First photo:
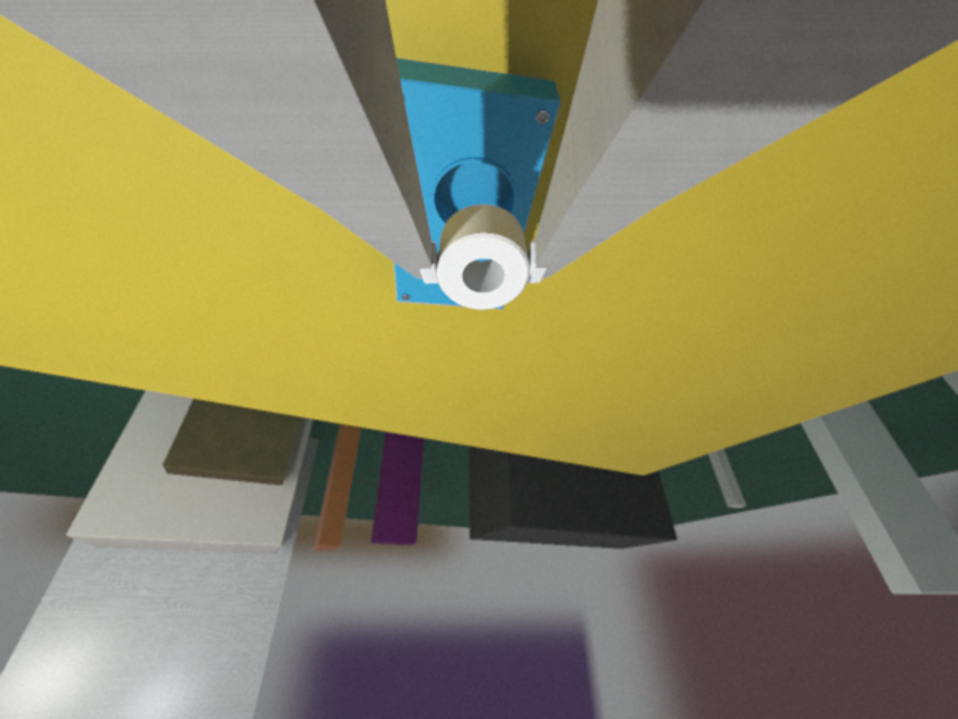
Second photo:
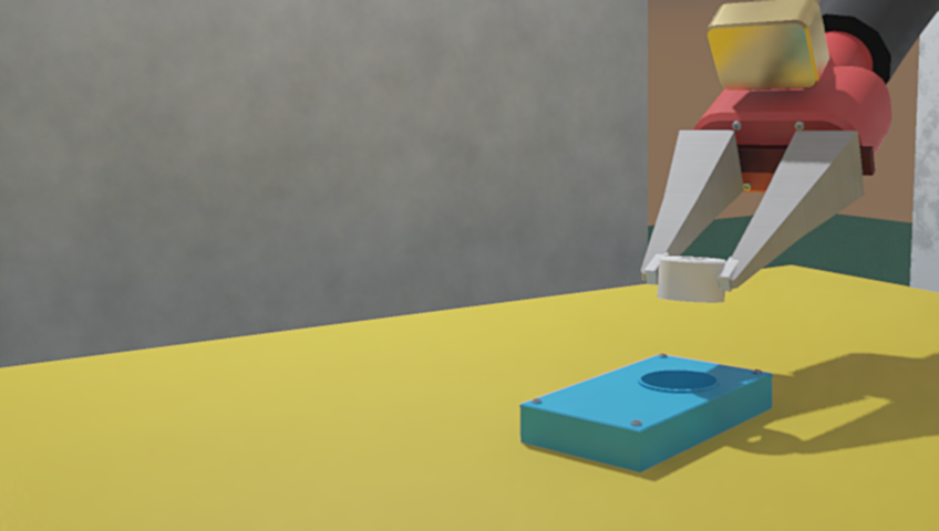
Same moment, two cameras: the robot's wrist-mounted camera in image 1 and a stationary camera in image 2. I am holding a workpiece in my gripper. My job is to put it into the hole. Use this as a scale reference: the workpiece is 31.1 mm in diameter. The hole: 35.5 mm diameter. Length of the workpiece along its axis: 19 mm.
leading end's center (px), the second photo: (690, 299)
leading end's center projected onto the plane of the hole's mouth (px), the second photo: (690, 376)
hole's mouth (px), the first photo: (474, 201)
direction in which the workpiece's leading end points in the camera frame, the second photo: [-0.05, 1.00, 0.06]
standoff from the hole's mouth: 37 mm

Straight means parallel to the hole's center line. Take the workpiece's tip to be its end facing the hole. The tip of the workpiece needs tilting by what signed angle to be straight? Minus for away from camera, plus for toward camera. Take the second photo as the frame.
-7°
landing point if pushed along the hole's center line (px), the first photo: (480, 186)

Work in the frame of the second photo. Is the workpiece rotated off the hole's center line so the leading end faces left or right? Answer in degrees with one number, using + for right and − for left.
-3
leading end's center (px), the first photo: (482, 244)
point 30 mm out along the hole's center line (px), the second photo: (678, 317)
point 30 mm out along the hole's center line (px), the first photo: (474, 246)
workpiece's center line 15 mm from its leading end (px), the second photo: (692, 267)
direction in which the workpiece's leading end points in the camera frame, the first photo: [-0.01, -0.75, 0.66]

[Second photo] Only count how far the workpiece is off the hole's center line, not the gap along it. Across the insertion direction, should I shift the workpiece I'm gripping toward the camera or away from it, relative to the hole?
I should shift it toward the camera.

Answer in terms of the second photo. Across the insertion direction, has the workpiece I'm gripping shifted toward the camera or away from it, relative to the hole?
It has shifted away from the camera.
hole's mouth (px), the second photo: (678, 379)
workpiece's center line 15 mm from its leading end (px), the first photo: (483, 269)

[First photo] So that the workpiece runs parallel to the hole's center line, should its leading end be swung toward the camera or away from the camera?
toward
